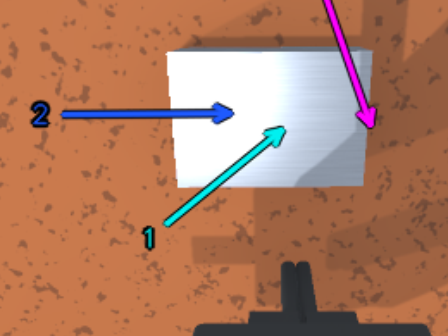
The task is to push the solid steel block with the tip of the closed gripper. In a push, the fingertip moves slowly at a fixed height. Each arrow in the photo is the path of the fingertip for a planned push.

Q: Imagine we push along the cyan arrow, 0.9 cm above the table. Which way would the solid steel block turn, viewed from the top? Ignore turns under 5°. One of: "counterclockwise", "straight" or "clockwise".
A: straight
